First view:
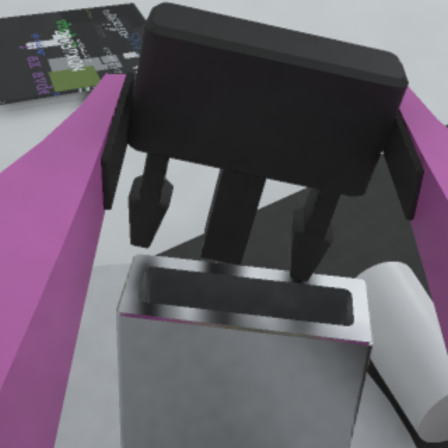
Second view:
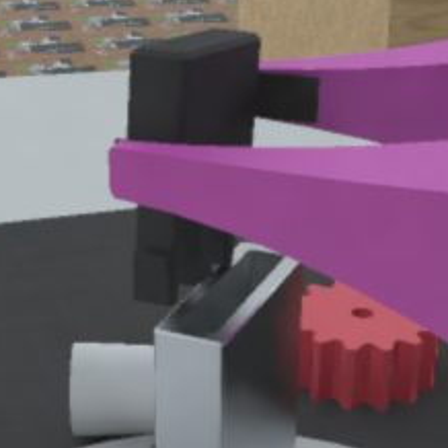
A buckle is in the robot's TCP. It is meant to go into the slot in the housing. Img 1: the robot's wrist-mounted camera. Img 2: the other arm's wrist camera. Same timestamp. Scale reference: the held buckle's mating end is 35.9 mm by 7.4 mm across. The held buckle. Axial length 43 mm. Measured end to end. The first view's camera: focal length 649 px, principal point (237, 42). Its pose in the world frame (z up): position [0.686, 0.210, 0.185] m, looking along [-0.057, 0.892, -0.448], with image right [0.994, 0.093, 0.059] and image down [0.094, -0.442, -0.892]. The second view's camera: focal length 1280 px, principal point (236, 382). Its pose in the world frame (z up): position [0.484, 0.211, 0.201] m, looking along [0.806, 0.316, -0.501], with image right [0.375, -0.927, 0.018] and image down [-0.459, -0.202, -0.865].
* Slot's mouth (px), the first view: (246, 295)
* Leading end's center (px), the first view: (221, 248)
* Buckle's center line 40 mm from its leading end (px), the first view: (274, 58)
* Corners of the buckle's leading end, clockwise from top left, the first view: (137, 215), (307, 251), (309, 282), (129, 244)
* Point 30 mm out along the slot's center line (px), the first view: (259, 152)
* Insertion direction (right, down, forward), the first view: [-0.06, 0.89, 0.45]
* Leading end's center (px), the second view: (185, 279)
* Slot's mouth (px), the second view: (233, 288)
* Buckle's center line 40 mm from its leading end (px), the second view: (199, 59)
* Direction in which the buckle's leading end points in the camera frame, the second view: [-0.07, 0.93, 0.37]
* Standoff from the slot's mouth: 2.7 mm
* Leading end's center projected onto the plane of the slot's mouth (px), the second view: (185, 292)
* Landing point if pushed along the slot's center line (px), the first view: (220, 259)
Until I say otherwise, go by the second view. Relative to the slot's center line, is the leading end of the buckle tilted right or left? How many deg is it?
Left, 3°
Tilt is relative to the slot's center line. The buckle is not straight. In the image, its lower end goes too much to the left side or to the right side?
left
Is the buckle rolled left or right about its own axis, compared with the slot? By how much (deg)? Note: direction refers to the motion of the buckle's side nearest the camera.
Right, 2°
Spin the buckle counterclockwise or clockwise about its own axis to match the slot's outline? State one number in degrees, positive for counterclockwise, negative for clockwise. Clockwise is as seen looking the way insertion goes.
-2
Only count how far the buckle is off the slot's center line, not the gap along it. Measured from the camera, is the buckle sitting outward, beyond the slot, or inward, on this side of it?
Inward
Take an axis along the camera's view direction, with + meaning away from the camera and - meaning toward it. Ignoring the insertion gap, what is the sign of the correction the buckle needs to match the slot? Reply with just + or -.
+
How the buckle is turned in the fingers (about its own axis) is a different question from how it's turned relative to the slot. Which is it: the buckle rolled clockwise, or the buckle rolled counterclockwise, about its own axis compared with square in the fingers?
Clockwise
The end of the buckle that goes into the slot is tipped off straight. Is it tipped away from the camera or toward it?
toward
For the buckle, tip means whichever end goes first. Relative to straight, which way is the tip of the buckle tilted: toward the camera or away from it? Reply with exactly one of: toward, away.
toward
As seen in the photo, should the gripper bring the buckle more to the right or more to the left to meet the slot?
It should bring it more to the right.
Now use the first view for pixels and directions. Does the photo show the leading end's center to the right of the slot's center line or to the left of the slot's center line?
Left
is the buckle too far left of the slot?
yes
